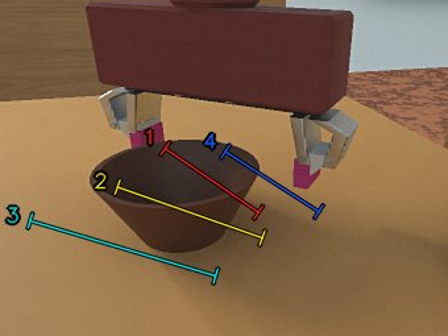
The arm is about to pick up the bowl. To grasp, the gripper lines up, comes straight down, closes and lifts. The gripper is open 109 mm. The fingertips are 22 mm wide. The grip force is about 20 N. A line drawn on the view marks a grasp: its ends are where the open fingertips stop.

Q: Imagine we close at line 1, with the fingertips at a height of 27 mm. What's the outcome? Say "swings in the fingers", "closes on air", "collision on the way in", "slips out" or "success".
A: success
